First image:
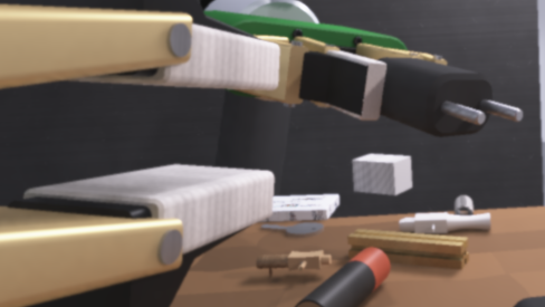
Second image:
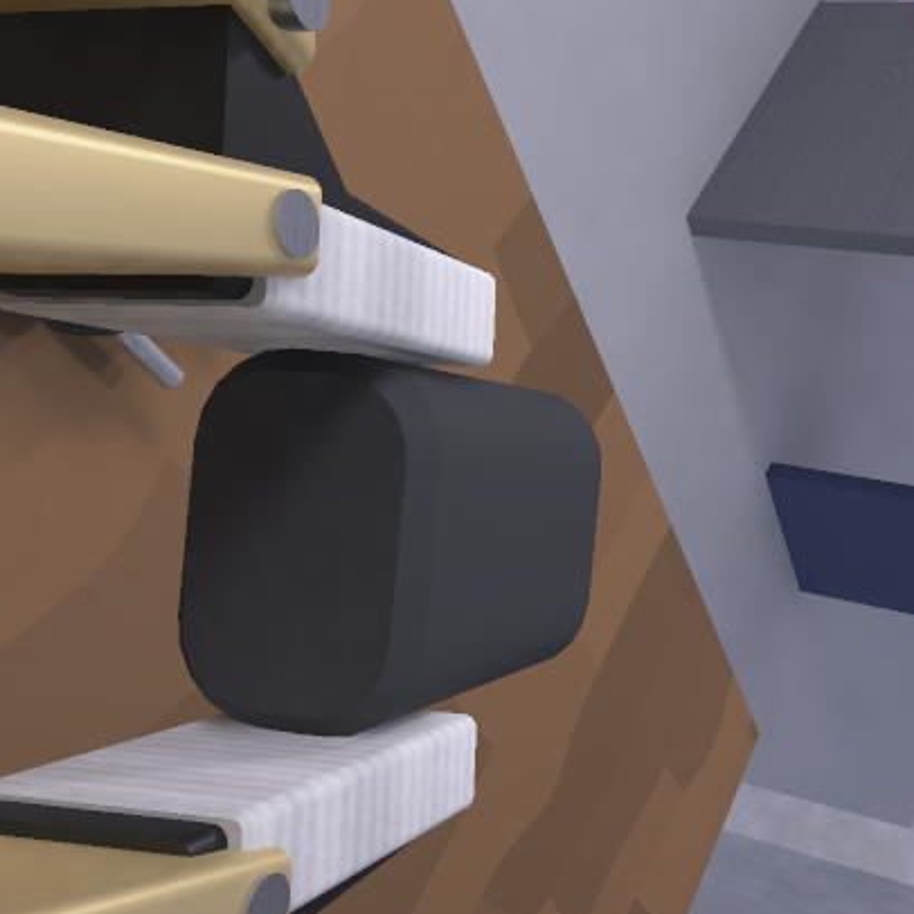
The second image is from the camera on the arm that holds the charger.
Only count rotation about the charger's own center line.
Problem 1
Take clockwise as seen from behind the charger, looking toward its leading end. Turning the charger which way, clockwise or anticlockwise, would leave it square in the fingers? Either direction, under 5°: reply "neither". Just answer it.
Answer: neither
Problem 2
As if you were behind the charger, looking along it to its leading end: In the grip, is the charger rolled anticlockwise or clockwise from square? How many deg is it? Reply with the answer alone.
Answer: 3° clockwise
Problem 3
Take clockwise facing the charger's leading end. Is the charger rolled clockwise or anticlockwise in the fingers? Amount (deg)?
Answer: 3° anticlockwise
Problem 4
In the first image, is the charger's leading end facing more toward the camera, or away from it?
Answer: toward
